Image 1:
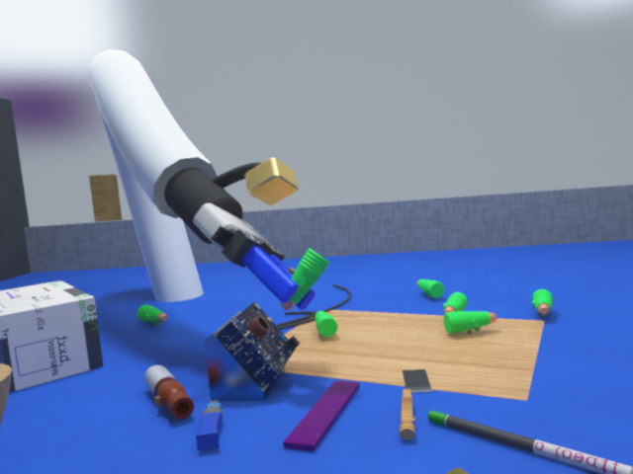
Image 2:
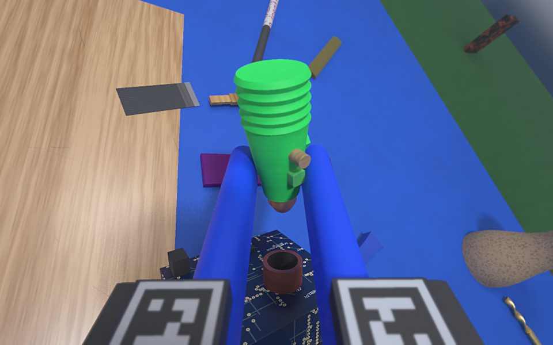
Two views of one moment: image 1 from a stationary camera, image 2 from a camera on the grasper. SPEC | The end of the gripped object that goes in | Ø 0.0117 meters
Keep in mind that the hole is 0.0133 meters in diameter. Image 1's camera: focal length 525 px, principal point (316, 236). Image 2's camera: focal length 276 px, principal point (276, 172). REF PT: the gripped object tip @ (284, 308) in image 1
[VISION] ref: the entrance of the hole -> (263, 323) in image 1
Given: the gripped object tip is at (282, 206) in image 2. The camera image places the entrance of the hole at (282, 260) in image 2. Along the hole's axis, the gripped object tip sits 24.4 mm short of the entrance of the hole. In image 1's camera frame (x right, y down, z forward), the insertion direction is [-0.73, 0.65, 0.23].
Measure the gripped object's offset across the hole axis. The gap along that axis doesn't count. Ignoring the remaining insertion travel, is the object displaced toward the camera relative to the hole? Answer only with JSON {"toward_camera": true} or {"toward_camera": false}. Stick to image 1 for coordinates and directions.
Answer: {"toward_camera": true}
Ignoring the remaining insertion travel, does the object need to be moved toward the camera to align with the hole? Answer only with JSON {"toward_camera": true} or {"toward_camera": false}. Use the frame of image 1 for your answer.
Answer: {"toward_camera": false}
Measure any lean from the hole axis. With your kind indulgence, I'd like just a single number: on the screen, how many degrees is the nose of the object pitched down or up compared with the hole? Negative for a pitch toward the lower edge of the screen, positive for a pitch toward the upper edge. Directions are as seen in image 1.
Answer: -15°
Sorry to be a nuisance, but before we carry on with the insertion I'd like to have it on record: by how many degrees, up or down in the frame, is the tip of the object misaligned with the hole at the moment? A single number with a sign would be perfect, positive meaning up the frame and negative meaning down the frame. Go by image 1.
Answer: -15°
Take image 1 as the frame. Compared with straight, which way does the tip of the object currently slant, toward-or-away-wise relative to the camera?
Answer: Toward the camera
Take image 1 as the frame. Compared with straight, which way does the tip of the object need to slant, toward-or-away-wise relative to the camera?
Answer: Away from the camera
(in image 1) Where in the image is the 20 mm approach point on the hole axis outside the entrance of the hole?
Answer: (279, 309)
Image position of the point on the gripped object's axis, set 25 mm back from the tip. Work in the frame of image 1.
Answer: (300, 284)
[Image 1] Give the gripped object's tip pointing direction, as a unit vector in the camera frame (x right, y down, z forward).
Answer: [-0.56, 0.83, -0.03]
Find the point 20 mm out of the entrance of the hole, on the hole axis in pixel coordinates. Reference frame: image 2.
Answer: (282, 218)
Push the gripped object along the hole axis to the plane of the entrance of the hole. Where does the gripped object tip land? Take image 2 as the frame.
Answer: (283, 257)
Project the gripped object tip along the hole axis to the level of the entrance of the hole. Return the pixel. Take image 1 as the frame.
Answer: (264, 325)
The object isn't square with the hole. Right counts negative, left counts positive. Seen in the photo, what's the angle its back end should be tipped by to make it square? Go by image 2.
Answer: -3°
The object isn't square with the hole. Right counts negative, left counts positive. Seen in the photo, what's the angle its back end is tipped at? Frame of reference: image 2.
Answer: 3°
